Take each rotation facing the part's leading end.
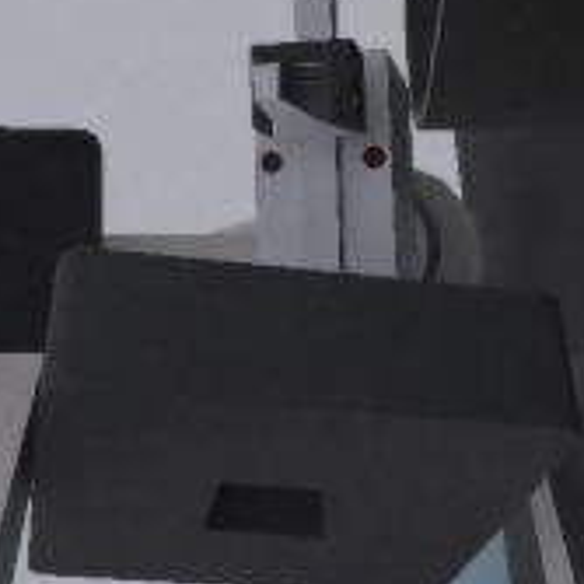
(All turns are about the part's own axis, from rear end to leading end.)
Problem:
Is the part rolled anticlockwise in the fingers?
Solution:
Yes
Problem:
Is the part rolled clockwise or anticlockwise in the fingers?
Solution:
Anticlockwise
